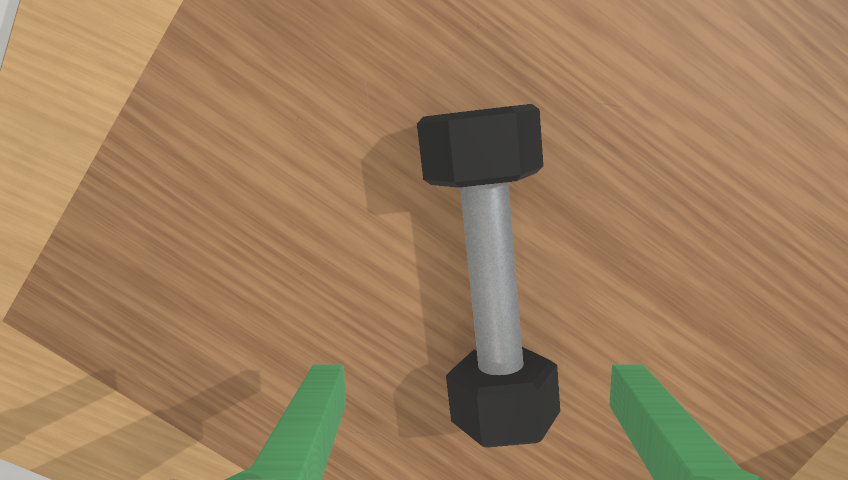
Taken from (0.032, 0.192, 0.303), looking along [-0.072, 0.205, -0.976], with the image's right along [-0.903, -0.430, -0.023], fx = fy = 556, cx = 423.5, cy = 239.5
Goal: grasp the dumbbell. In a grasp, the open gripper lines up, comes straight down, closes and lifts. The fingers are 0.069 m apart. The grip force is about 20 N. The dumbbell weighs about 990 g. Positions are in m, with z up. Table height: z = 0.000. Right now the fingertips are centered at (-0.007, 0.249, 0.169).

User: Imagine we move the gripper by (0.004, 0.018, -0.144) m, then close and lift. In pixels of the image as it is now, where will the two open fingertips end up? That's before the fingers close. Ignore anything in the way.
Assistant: (369, 280) and (502, 280)

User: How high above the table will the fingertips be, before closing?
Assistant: 0.026 m

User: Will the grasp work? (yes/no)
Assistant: no

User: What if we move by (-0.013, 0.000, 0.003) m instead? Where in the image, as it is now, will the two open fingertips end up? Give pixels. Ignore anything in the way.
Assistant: (388, 411) and (658, 412)

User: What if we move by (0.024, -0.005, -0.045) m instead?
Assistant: (306, 282) and (513, 281)

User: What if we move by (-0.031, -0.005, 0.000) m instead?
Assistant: (459, 415) and (724, 416)

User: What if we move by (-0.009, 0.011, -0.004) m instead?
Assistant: (361, 424) and (615, 425)
